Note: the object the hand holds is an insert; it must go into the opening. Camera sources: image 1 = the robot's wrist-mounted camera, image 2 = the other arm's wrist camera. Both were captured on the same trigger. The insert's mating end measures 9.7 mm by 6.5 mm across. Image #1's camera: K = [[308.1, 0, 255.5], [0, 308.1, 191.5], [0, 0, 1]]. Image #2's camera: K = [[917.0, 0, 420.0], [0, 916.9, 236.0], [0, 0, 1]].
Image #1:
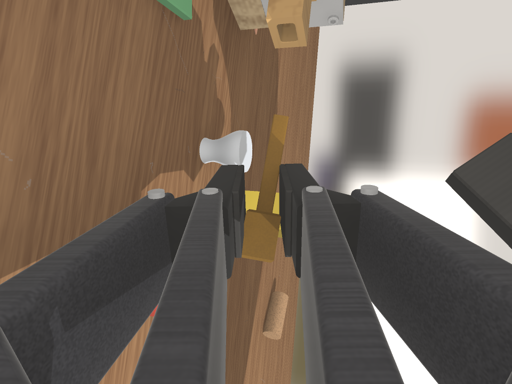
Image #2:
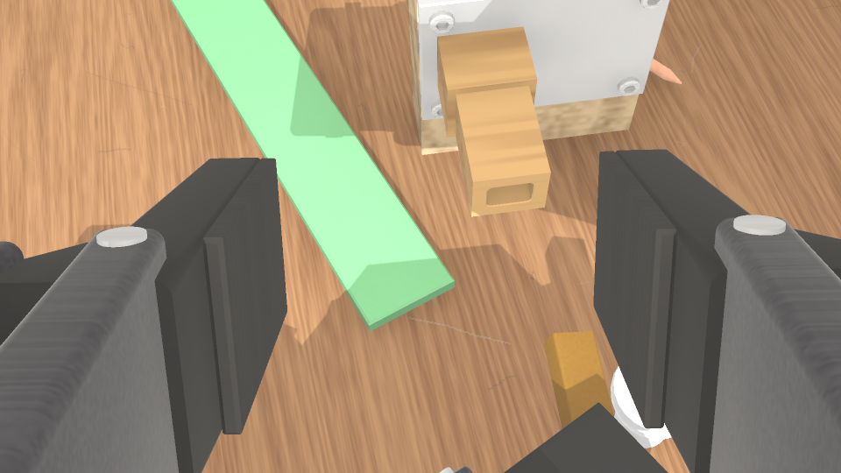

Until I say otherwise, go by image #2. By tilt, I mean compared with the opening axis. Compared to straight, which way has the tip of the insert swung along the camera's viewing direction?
Toward the camera
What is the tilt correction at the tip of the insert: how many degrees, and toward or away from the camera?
3.1° away from the camera
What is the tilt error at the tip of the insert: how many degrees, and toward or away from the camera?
3.1° toward the camera
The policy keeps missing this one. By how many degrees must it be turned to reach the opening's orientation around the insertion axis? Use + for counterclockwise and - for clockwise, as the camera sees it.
14.1°
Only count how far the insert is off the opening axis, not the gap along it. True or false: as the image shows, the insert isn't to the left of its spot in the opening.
True
